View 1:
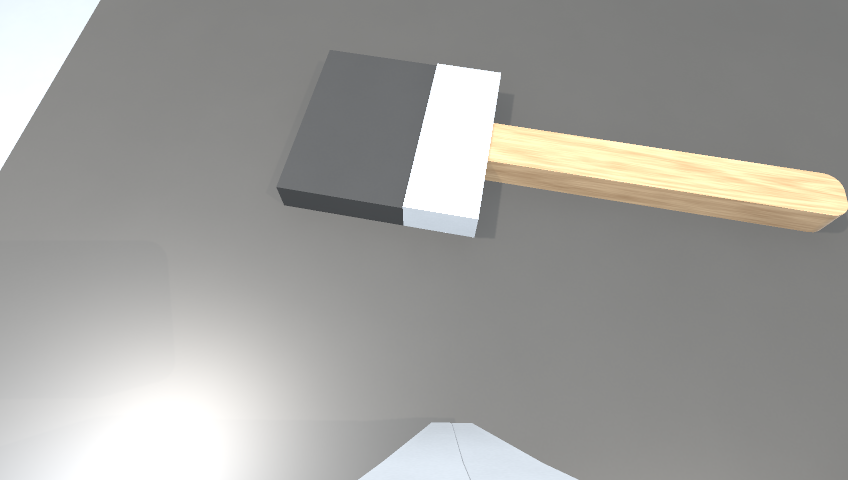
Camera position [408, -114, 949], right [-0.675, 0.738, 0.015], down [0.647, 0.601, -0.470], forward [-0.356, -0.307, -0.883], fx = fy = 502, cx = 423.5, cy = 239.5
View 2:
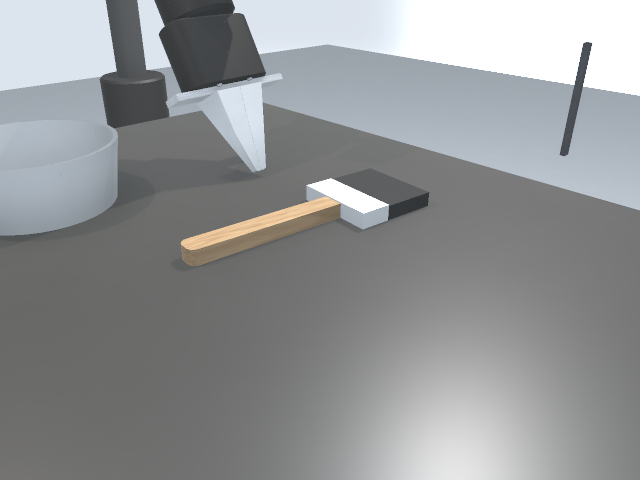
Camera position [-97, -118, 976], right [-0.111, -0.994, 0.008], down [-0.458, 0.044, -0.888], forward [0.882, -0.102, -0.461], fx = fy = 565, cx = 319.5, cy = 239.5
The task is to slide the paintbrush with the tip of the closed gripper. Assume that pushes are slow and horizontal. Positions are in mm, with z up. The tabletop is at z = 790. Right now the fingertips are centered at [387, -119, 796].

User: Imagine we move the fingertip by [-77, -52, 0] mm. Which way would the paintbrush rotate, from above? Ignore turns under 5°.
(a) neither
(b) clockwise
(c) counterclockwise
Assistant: a

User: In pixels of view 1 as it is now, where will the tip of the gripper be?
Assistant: [480, 169]
